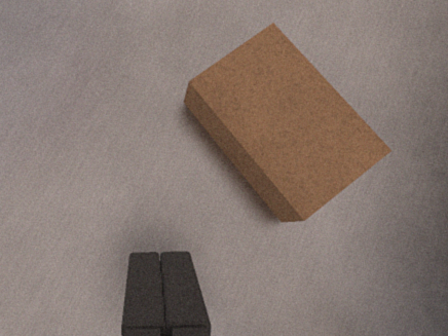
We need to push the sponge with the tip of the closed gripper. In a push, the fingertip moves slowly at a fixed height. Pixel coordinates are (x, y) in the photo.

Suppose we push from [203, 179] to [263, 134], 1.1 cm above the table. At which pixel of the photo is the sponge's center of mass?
[277, 123]

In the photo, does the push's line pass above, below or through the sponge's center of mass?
Through it

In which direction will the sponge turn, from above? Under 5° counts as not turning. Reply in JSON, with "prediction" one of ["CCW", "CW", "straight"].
{"prediction": "straight"}
